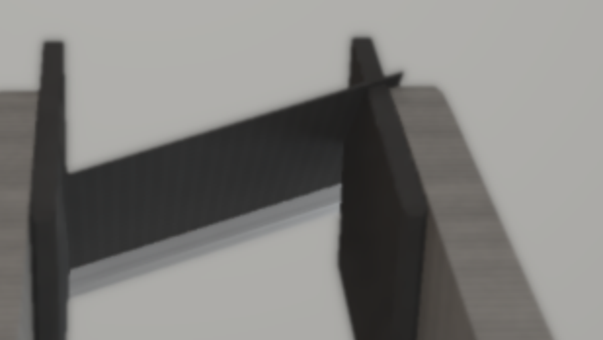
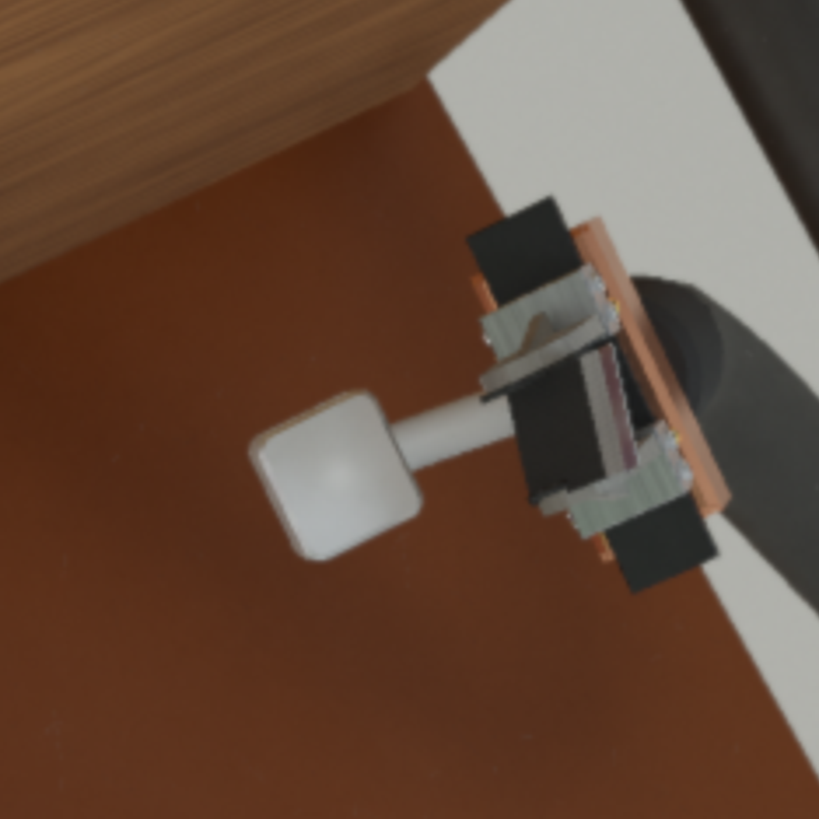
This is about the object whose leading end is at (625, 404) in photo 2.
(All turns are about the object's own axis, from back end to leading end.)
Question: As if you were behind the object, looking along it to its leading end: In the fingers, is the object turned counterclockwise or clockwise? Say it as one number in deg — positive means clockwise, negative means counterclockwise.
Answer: -17

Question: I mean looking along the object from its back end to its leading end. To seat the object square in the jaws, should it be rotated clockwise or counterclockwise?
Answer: Clockwise

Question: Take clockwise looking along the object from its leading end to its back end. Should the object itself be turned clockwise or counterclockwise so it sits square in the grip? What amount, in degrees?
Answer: 17 degrees counterclockwise

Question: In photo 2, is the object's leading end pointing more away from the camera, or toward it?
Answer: Toward

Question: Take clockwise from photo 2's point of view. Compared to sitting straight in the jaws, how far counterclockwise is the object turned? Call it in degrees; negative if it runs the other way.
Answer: -17
